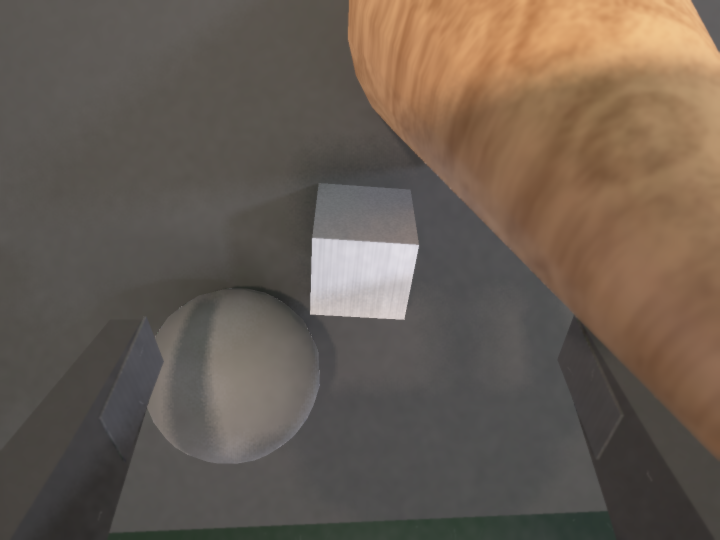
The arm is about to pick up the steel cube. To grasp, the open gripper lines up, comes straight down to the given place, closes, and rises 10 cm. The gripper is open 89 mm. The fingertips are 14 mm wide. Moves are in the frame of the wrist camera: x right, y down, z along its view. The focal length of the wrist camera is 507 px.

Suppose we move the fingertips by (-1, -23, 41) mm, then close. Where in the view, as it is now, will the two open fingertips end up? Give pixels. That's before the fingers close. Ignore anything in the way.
(209, 244) and (507, 242)

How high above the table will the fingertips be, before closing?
10 mm

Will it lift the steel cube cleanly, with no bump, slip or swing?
Yes
